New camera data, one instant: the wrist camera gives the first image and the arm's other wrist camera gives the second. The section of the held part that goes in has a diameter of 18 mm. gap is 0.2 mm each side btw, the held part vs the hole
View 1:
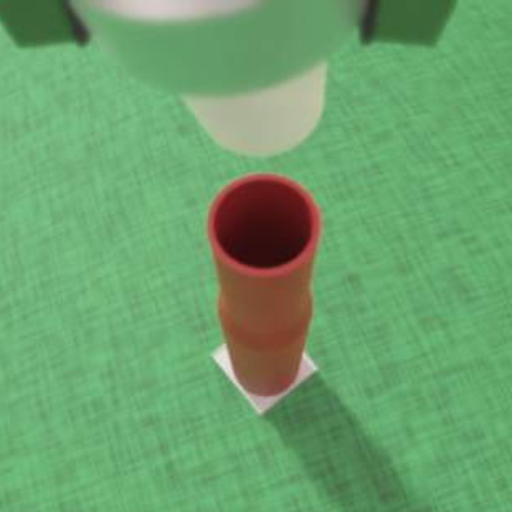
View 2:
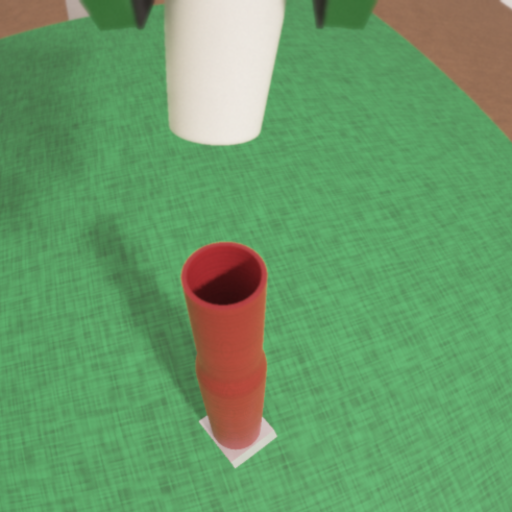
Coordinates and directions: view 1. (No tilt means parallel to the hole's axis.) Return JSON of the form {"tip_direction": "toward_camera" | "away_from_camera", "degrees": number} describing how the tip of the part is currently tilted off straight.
{"tip_direction": "away_from_camera", "degrees": 8}

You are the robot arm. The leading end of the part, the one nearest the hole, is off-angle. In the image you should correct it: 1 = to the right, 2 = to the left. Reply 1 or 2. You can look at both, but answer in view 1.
2

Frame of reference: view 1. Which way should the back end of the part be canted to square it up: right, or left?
It should be canted right.

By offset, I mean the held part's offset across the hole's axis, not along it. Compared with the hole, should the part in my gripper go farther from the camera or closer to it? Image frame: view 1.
It should go farther from the camera.

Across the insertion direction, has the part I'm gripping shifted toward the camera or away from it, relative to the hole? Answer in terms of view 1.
It has shifted toward the camera.

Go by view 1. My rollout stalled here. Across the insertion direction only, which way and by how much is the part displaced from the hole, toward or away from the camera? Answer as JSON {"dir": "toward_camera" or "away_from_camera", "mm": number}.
{"dir": "toward_camera", "mm": 1}
